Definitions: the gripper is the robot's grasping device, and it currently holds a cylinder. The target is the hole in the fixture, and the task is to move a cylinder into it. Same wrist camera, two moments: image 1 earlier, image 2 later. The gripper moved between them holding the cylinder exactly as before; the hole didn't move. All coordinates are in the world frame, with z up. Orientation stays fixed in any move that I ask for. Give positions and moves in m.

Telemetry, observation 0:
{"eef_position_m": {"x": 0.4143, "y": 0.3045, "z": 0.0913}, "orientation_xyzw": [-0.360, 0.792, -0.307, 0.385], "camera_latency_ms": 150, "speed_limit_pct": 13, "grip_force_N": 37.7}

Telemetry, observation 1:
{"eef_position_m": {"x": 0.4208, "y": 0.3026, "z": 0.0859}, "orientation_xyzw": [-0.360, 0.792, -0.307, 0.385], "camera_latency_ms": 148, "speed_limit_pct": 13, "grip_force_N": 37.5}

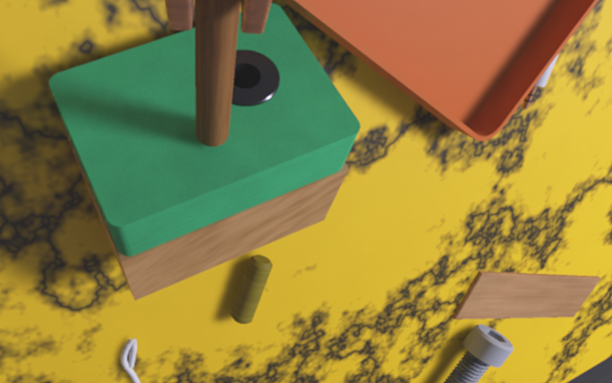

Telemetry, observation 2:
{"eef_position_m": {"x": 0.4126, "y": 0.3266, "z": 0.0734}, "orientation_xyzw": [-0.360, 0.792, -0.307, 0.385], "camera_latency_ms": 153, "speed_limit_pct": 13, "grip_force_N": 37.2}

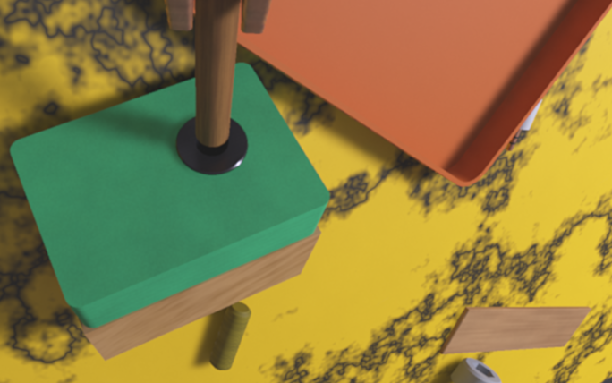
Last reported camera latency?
153 ms

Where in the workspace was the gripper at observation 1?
{"x": 0.4208, "y": 0.3026, "z": 0.0859}

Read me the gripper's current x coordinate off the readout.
0.4126 m

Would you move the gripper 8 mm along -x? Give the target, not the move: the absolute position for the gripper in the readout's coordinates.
{"x": 0.4046, "y": 0.3266, "z": 0.0734}
